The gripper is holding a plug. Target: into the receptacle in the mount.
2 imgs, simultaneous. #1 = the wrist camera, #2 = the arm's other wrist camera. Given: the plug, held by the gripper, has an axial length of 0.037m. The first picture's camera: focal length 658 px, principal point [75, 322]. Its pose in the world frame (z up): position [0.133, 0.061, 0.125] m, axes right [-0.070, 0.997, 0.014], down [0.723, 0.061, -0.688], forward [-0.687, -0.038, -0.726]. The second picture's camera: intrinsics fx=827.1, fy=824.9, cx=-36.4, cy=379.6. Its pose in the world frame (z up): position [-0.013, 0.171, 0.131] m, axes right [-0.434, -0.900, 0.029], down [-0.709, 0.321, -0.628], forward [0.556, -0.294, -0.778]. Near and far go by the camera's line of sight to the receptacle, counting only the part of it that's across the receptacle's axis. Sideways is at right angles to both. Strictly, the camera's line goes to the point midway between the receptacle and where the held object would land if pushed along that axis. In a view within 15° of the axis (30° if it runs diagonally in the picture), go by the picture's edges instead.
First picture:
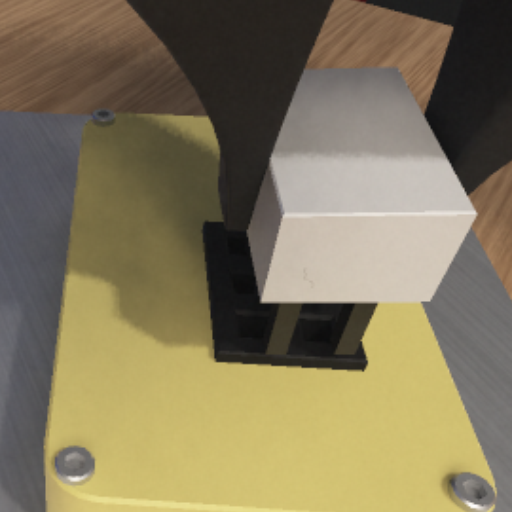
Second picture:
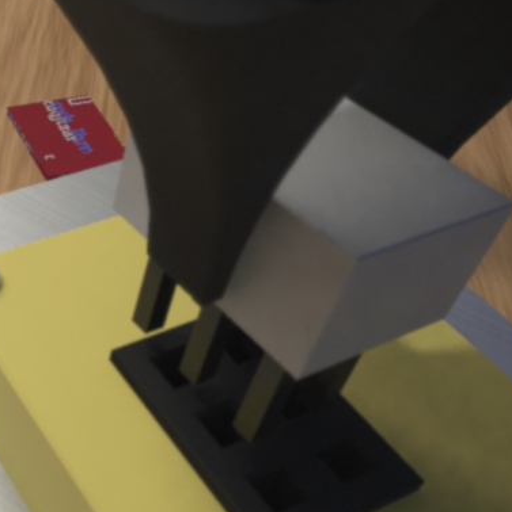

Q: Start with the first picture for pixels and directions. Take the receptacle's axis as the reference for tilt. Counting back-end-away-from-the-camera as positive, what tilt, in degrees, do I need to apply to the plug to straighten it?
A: 5 degrees
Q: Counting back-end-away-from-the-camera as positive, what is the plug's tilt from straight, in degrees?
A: -5 degrees
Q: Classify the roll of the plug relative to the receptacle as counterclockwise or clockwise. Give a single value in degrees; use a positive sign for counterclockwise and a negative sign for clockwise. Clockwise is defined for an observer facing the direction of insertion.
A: 2
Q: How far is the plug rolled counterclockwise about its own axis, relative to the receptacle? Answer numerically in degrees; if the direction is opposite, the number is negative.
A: 2
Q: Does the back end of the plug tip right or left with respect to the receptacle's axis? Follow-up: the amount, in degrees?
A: 2° left
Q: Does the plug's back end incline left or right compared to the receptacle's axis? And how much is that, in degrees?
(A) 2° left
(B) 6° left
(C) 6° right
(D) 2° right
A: A
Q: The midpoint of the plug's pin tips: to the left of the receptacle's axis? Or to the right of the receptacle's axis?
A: right
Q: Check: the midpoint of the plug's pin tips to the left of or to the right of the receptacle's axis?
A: right
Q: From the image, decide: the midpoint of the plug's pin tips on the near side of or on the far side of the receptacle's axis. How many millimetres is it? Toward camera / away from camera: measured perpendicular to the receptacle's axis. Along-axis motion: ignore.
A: 6.7 mm to the near side
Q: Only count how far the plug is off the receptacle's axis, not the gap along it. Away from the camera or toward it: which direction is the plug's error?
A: Toward the camera.
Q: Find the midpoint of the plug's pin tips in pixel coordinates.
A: [296, 297]
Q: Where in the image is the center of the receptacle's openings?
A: [277, 283]
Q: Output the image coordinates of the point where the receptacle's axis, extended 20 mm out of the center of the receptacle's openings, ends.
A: [304, 203]
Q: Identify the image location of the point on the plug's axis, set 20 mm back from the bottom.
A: [320, 217]
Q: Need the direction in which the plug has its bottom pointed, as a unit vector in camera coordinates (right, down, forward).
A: [0.05, 0.64, 0.76]
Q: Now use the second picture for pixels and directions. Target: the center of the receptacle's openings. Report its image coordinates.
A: [260, 410]
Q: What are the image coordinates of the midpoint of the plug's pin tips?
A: [227, 361]
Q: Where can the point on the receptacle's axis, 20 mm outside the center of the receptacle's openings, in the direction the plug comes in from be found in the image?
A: [307, 318]
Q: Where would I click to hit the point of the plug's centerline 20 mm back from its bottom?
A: [270, 255]
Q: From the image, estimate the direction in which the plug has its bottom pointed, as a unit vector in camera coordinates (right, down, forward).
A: [-0.05, 0.69, 0.72]
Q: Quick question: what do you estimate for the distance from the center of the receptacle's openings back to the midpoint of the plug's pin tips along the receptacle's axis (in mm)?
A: 3.7
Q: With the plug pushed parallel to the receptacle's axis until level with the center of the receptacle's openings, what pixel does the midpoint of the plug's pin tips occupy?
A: [220, 377]
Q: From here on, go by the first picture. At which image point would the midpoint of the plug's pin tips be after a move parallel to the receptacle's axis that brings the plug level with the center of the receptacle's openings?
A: [291, 310]
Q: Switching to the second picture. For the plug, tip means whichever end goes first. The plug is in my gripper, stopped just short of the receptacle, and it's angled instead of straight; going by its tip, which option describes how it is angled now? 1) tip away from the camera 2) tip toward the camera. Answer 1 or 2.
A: 2
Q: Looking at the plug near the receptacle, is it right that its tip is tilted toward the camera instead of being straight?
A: Yes
